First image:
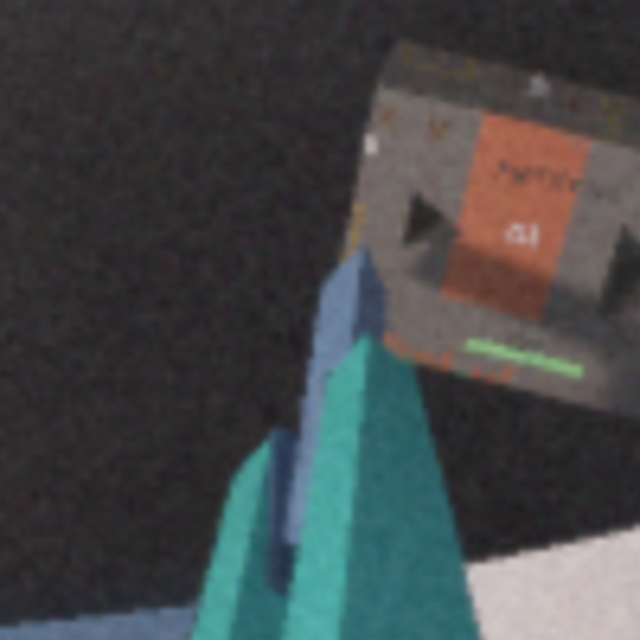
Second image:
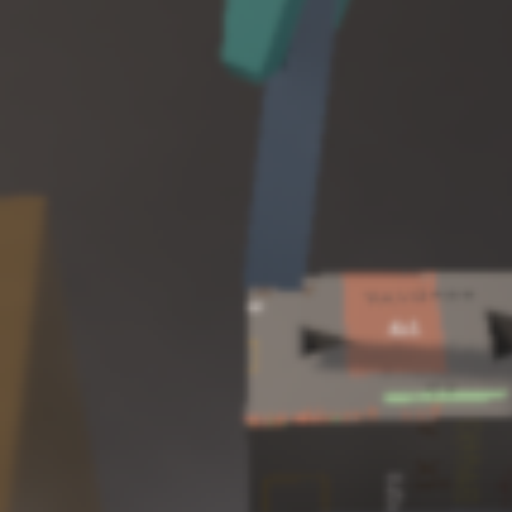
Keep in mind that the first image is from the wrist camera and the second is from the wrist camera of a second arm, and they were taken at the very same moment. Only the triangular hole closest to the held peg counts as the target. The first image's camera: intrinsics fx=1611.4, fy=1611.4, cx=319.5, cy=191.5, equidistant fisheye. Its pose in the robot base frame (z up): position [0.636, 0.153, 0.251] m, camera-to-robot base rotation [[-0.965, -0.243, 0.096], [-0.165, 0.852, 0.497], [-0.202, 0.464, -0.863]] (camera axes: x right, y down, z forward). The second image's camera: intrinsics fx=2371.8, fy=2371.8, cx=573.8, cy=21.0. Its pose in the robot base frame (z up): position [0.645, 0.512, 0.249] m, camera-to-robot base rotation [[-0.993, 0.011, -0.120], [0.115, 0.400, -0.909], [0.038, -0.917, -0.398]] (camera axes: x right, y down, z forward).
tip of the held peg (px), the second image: (272, 282)

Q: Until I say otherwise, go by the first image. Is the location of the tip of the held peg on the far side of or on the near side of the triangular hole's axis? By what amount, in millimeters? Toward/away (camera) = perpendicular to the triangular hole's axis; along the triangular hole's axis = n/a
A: far side, 2.9 mm

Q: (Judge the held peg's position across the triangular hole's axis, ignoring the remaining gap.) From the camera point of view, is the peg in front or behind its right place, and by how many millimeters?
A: Behind, 2.9 mm
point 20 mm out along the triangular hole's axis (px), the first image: (400, 317)
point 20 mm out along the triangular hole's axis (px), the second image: (320, 201)
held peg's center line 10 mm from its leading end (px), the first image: (352, 319)
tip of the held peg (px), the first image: (358, 274)
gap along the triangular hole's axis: 9.9 mm
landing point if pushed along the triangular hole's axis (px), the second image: (273, 350)

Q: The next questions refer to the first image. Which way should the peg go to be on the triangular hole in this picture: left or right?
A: right

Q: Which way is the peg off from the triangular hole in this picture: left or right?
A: left

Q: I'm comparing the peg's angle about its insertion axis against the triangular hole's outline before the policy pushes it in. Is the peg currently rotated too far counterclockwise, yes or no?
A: No.

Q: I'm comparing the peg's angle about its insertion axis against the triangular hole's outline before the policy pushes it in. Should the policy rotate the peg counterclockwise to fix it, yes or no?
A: Yes.
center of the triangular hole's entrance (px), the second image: (320, 339)

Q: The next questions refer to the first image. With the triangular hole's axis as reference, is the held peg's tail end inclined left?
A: no

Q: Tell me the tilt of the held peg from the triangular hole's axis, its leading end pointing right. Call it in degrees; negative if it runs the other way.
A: -6
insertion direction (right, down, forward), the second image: [-0.04, 0.92, 0.40]
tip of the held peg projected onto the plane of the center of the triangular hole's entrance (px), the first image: (373, 231)
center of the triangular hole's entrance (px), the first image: (427, 227)
